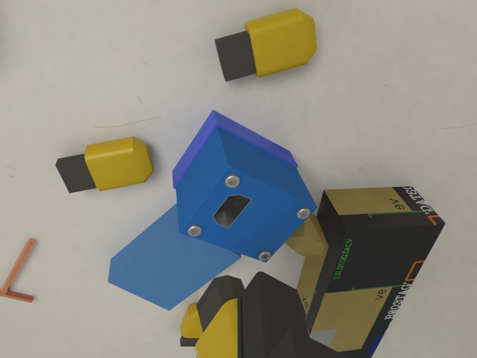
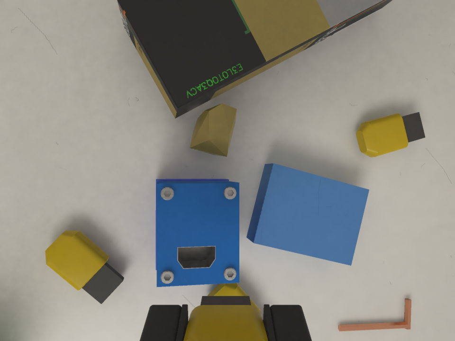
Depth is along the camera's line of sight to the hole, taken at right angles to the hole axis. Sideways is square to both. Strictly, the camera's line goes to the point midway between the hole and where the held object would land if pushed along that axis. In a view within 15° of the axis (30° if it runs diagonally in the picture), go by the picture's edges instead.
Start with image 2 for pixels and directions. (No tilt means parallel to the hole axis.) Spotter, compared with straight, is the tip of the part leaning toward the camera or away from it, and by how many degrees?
Away from the camera, 4.6°
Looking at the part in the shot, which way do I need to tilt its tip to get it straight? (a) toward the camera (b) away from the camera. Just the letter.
a
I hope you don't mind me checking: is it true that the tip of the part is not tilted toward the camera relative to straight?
Yes
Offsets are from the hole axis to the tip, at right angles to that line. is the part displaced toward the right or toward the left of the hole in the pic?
toward the right
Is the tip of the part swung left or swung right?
It's swung right.
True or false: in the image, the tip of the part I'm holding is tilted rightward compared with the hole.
True
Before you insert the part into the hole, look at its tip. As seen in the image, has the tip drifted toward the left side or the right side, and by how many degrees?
The right side, 9.0 degrees
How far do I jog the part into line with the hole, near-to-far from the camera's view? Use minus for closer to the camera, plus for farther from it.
-12 mm
